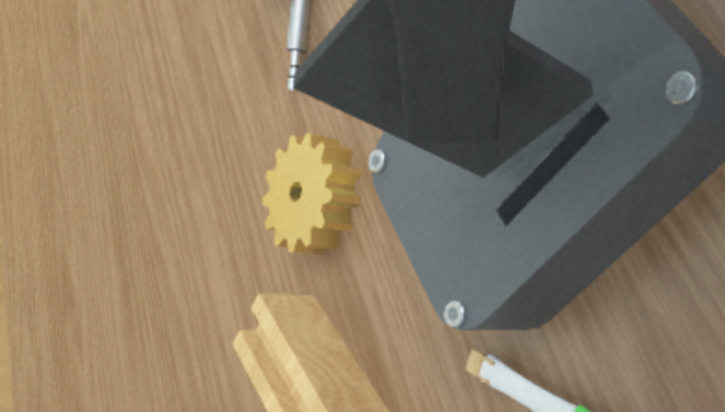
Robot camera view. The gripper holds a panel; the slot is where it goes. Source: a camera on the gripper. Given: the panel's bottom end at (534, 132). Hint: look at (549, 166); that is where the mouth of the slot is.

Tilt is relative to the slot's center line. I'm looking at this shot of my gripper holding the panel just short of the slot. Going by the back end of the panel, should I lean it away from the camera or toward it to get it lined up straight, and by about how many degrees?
Toward the camera, 15°
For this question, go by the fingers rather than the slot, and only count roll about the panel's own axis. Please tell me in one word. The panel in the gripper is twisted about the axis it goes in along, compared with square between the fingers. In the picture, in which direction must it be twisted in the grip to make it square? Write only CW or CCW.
CW
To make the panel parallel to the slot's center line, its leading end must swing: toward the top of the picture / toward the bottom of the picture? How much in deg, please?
up, 10 degrees
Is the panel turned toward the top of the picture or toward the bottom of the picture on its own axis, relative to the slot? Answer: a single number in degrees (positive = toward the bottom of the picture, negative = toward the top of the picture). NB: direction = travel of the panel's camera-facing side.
14
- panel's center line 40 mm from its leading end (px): (363, 40)
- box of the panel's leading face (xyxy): [483, 80, 594, 178]
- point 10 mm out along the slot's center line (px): (517, 159)
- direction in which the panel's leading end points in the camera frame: [0.78, 0.36, 0.51]
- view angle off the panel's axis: 55 degrees
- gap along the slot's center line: 6 mm
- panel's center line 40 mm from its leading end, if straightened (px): (380, 87)
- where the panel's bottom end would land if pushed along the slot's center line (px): (552, 137)
